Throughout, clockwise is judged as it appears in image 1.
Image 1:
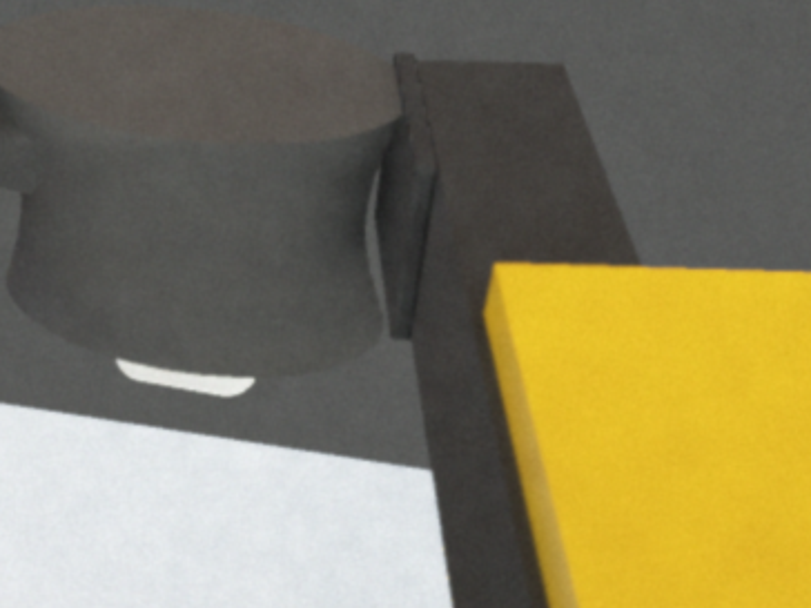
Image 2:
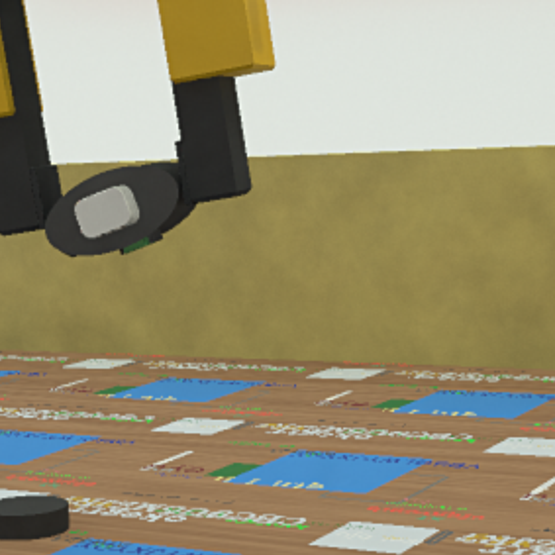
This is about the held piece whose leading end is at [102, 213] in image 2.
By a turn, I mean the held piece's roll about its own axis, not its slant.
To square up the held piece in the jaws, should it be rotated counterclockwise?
yes
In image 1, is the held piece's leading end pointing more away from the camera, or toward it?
away
